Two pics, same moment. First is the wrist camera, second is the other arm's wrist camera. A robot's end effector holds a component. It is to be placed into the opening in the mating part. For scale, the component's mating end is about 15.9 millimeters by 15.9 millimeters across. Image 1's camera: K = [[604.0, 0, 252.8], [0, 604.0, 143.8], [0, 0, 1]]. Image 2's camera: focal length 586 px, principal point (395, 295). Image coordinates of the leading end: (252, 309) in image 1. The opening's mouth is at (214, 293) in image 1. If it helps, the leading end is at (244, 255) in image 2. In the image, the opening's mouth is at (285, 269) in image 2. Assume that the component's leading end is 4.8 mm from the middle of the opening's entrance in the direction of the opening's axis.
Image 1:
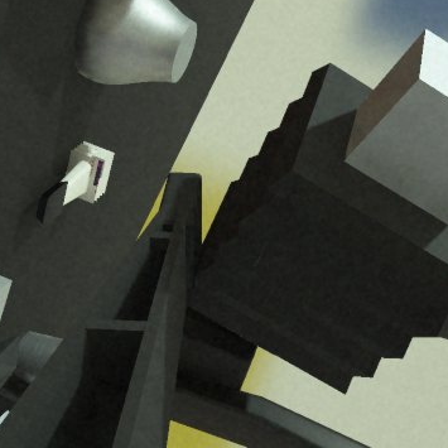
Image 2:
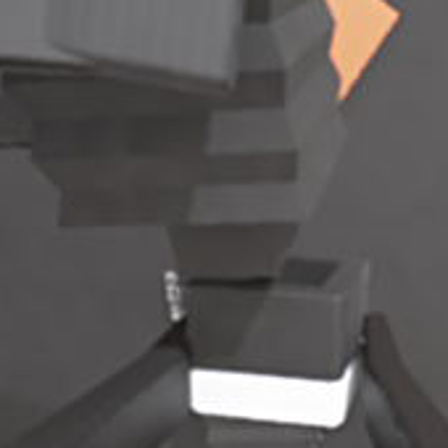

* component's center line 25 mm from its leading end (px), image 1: (308, 254)
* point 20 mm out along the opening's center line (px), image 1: (232, 234)
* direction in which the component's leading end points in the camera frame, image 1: [-0.45, 0.61, 0.65]
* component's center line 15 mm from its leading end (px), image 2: (225, 169)
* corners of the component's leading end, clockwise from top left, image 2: (215, 236), (297, 234), (277, 276), (185, 278)
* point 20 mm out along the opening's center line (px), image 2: (285, 160)
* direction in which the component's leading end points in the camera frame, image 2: [0.06, 0.85, 0.53]
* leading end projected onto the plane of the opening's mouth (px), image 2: (245, 282)
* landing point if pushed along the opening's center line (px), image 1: (247, 322)
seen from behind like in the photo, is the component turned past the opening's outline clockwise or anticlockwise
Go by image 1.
anticlockwise
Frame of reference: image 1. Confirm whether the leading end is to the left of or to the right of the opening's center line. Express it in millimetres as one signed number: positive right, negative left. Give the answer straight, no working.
9.6
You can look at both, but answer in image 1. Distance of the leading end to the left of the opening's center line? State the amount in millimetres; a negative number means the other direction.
-9.6
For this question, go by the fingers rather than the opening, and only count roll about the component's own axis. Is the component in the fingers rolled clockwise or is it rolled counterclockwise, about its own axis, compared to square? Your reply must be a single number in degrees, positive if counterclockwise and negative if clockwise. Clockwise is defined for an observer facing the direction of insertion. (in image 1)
-16
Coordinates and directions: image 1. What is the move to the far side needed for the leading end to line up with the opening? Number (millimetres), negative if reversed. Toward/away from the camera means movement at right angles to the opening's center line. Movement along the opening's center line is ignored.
4.7
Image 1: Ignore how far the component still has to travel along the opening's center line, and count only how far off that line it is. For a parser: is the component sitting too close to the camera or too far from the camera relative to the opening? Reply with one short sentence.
It is too close to the camera.
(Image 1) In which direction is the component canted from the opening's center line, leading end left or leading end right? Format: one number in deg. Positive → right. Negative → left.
-15
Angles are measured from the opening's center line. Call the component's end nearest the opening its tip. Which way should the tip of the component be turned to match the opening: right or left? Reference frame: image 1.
Right
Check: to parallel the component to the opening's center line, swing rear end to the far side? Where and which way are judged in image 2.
yes
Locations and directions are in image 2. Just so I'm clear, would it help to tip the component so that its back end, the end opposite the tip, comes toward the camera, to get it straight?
No
